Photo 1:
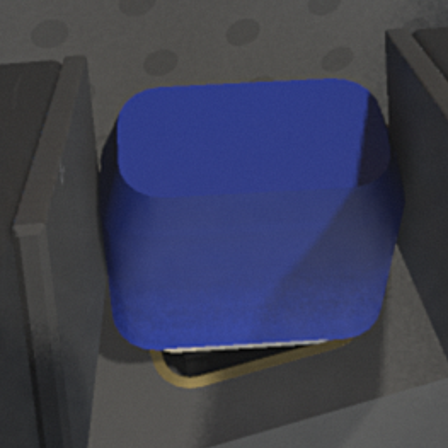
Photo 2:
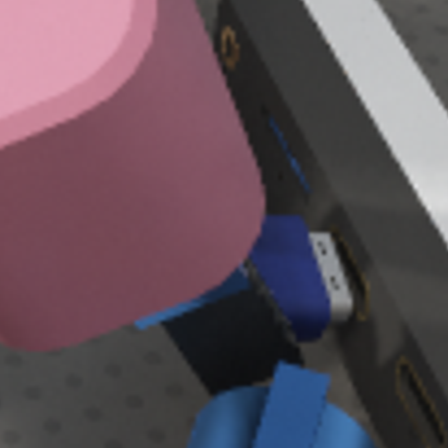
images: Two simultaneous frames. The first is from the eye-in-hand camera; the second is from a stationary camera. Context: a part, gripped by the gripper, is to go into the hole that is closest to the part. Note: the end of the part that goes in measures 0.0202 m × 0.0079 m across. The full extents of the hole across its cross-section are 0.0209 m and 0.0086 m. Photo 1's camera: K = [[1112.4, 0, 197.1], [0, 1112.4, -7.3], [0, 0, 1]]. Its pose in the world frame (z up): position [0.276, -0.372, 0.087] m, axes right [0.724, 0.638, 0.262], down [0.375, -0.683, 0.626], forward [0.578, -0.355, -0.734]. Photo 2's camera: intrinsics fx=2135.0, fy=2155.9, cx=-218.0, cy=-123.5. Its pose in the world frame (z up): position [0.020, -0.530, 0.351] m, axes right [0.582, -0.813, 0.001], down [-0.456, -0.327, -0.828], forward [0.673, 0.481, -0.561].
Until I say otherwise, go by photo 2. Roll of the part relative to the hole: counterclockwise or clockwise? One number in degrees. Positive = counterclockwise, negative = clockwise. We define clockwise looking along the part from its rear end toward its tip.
-11.8

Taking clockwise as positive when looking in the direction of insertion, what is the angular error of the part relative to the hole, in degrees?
11.8°

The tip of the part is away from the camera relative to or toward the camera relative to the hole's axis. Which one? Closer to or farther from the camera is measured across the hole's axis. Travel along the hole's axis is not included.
Toward

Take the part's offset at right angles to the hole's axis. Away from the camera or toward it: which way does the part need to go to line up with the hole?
away

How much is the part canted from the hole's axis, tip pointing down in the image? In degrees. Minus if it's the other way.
+4.8

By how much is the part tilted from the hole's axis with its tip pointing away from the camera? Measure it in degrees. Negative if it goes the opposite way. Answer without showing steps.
+2.5

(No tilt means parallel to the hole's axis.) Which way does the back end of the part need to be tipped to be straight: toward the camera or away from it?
The back end needs to be tipped away from the camera.

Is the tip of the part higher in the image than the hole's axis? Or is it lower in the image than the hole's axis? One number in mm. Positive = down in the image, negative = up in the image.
+0.6
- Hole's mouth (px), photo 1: (254, 323)
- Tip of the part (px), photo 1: (243, 313)
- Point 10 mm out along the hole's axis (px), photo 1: (251, 269)
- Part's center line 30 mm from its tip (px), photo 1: (252, 142)
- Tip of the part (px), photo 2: (335, 276)
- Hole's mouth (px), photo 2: (348, 272)
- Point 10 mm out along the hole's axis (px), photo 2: (303, 277)
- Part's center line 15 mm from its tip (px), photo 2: (269, 278)
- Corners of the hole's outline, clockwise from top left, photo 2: (332, 224), (369, 292), (363, 322), (327, 253)
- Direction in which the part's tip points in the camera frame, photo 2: [0.99, 0.00, 0.16]
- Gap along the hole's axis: 3.4 mm
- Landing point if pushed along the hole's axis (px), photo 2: (350, 274)
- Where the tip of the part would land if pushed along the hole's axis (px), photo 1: (244, 330)

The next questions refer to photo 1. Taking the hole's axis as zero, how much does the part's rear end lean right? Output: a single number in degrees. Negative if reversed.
+3.1

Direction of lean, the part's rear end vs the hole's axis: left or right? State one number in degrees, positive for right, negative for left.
+3.1
